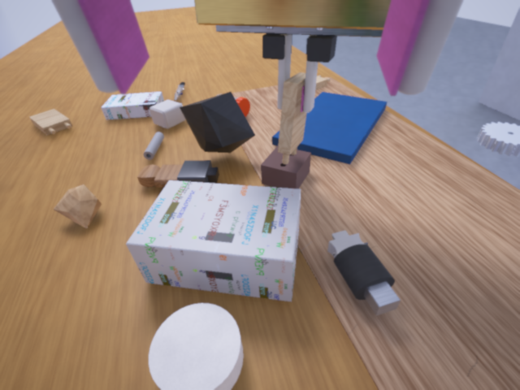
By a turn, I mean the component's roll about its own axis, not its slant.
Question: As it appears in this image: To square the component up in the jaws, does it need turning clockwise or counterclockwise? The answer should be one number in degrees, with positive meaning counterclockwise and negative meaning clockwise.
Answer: 4

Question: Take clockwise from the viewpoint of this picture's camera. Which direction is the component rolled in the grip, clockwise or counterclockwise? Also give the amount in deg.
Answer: 4 deg clockwise
